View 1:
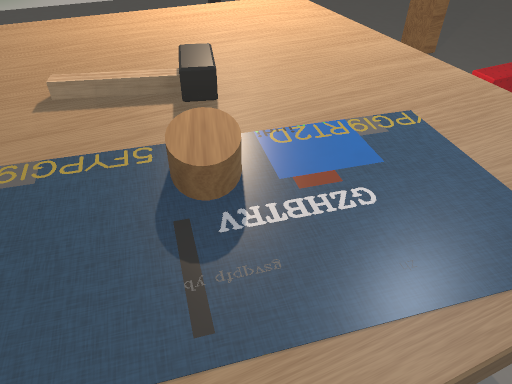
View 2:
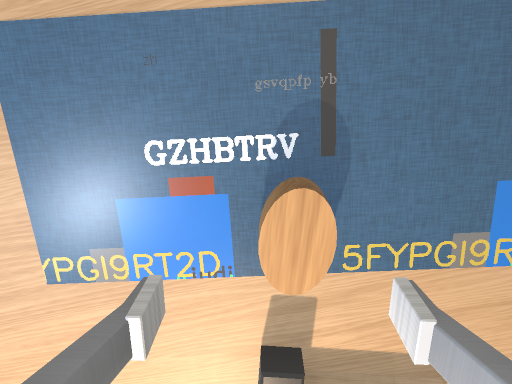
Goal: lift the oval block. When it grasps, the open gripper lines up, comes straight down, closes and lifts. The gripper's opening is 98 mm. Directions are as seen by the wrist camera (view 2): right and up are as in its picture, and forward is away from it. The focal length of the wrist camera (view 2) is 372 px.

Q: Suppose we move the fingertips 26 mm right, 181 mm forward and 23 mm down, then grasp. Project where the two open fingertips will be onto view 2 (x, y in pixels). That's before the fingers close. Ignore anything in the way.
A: (241, 265) and (347, 266)

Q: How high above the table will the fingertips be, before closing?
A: 17 mm

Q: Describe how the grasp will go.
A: It's held firmly, and lifts cleanly.

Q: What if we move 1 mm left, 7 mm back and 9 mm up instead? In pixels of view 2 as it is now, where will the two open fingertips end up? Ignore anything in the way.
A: (158, 276) and (394, 278)

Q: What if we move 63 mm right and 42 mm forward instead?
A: (298, 272) and (478, 274)

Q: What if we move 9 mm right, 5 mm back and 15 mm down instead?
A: (182, 332) and (415, 335)

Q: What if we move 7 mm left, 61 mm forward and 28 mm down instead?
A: (177, 312) and (341, 314)

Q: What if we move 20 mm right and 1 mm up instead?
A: (210, 291) and (437, 294)

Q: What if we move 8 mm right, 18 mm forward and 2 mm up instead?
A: (190, 279) and (393, 281)

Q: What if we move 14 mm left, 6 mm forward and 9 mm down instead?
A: (136, 309) and (354, 311)

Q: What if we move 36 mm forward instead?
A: (181, 275) and (365, 277)
